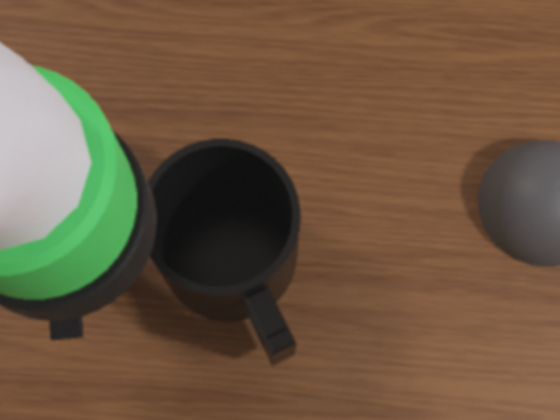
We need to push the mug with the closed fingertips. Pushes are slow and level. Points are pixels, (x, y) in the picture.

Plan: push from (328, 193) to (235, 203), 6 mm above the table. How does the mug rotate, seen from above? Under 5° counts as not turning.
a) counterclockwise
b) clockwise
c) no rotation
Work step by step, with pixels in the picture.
In the picture, it goes mostly left.
The center of mass is at (231, 250). Projected to the push's height, it's at (234, 262).
The push's line passes above the center of mass.
Pushing left, above the center of mass, turns it counterclockwise.
Answer: a
